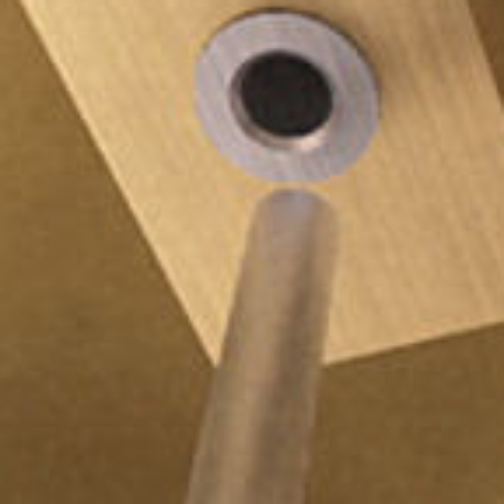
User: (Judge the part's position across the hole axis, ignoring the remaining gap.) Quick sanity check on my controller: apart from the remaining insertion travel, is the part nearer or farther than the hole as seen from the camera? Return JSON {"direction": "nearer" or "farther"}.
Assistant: {"direction": "farther"}

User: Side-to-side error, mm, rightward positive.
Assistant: 4 mm

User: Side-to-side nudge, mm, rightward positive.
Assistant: -4 mm
